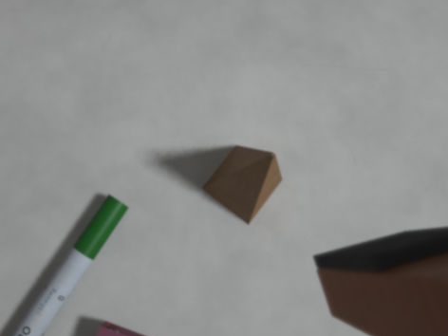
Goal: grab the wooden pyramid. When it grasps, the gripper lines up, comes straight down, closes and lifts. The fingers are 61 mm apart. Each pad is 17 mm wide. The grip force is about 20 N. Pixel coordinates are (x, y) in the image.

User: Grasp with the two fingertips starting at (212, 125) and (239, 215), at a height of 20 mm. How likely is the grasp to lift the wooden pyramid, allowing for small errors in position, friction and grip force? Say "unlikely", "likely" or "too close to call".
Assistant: too close to call
